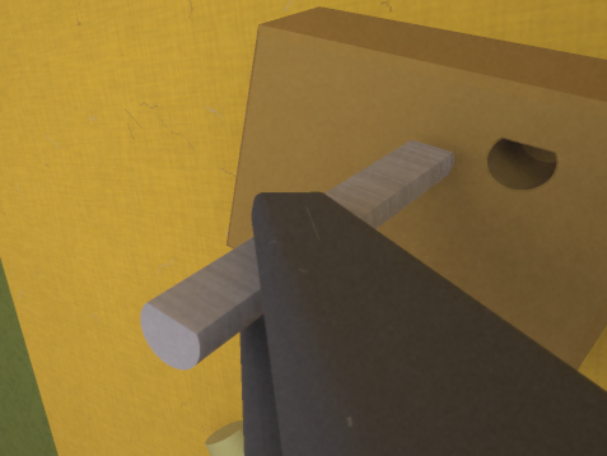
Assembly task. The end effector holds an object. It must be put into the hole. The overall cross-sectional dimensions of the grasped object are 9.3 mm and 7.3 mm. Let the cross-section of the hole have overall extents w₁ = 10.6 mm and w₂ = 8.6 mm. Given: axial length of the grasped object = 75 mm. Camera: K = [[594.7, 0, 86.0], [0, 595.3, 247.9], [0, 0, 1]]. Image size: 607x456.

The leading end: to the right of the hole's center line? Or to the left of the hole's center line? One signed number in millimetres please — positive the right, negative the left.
-13.0

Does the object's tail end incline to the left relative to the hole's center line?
no

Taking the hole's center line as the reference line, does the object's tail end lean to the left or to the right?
right

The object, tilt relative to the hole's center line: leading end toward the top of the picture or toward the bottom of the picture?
down

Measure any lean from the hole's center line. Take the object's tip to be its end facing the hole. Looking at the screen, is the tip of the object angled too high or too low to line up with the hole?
Too low

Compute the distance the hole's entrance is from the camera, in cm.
13.4 cm

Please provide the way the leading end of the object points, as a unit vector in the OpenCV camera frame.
[0.74, -0.37, 0.57]

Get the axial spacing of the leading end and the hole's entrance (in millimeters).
6.8 mm

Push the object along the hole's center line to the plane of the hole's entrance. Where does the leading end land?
x=442, y=148
